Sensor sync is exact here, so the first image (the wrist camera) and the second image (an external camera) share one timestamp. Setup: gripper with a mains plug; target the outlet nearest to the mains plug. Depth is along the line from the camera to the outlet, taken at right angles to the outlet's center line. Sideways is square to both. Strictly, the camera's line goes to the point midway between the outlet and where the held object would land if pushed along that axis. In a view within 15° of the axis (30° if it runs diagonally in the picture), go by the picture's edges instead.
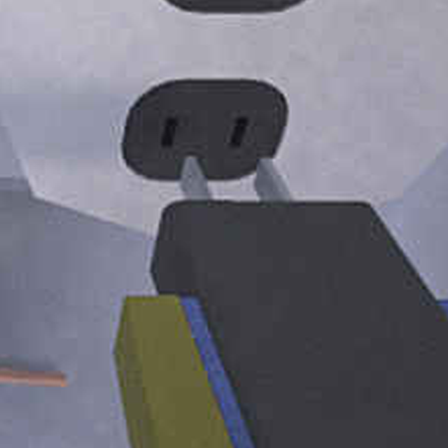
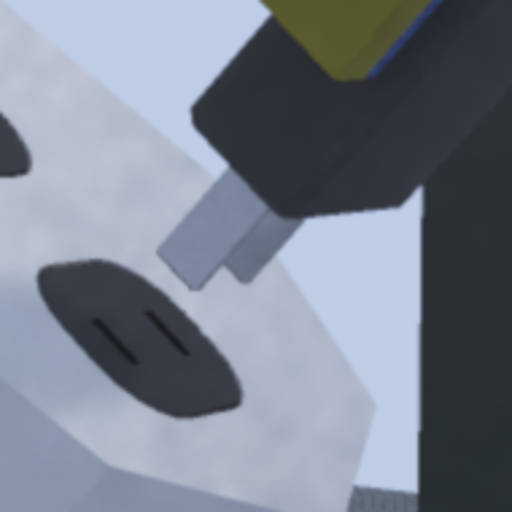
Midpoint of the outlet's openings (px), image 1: [204, 132]
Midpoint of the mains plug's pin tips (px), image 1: [223, 170]
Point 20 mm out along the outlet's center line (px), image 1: [242, 208]
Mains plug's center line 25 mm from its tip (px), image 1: [278, 281]
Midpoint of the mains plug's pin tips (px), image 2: [201, 269]
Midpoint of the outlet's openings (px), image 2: [141, 337]
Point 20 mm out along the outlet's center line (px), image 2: [256, 207]
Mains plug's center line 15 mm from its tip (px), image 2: [288, 170]
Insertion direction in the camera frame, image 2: [-0.63, 0.71, 0.31]
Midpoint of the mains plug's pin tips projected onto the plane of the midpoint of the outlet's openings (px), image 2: [141, 337]
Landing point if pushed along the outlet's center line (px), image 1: [204, 132]

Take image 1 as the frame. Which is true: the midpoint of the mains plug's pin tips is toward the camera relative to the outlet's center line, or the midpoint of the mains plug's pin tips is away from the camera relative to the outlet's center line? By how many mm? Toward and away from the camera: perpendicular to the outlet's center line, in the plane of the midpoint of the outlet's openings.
0.0 mm
